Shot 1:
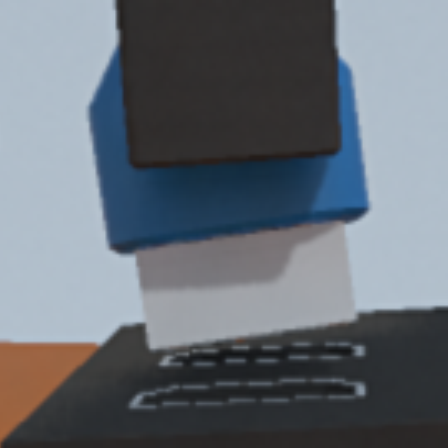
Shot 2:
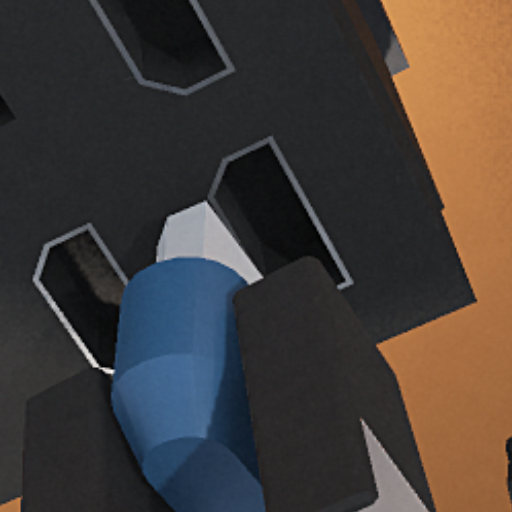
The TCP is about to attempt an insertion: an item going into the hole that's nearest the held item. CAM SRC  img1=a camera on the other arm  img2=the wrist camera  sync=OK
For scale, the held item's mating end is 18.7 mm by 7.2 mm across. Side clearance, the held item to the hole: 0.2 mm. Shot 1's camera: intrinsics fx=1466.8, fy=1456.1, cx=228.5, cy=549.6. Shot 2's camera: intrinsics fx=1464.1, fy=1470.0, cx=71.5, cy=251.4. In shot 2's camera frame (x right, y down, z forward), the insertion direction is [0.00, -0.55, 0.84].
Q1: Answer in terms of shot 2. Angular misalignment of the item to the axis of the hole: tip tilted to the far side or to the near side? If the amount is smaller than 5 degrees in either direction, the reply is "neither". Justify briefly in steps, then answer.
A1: Tip at (221, 274)
20 mm back along its center line: (216, 423)
If it were straight, that would be at (240, 398)
The difference has a component of 23.0 px to the far side
At about 8.55 px/mm, that's 23.0 / 8.55 = 2.7 mm
Its tail end leans asin(2.7 / 20) = 8° that way, so its tip points to the near side
So: Near side
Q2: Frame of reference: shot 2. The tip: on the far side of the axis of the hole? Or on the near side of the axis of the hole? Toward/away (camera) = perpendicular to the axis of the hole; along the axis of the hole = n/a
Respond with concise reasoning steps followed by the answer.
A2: Shot 2: tip at (221, 274), hole at (275, 229)
Shot 1: tip at (253, 338), hole at (249, 392)
Let g be the gap along the axis, d the offset away from shot 2's camera, and s the offset to the right in shot 2
s ≈ -6.2 mm
In shot 2 it looks 3.3 mm out along the axis: 0.55 g + 0.84 d + 0.03 s = 3.3
In shot 1 it looks 4.9 mm out along the axis: 0.98 g + 0.07 d - 0.17 s = 4.9
Solving: g = 3.8 mm, d = 1.7 mm
So: Far side
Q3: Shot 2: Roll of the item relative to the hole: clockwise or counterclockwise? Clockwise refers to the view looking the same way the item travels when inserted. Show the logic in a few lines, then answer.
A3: Across its tip, its midline runs from (190, 286) to (252, 261)
Matched to the hole, that would run from (189, 284) to (253, 263)
So it's rolled about 4° counterclockwise
So: Counterclockwise
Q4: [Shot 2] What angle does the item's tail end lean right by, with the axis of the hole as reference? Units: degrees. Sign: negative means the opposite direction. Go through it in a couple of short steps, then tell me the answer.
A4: Tip at (221, 274)
20 mm back along its center line: (216, 423)
If it were straight, that would be at (240, 398)
The difference has a component of 28.2 px left
At about 11.02 px/mm, that's 28.2 / 11.02 = 2.6 mm
Its tail end leans asin(2.6 / 20) = 7° that way, so its tip points right
So: -7
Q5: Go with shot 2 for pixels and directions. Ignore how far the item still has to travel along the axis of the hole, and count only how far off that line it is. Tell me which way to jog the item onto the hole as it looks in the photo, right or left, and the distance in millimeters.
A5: Right, 6.2 millimeters
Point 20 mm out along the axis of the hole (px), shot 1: (234, 160)
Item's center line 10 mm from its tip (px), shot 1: (238, 228)
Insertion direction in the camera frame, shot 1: [0.07, 0.95, 0.29]
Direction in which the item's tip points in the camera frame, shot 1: [0.14, 0.98, 0.12]
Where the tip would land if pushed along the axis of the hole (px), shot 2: (218, 253)
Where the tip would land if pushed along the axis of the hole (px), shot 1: (256, 379)
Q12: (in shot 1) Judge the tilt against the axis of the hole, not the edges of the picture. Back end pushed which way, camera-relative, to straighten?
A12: Toward the camera.
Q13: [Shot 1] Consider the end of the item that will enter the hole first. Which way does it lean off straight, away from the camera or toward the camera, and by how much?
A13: Toward the camera, 10°
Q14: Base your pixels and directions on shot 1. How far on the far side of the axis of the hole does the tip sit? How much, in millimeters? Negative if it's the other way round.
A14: 6.4
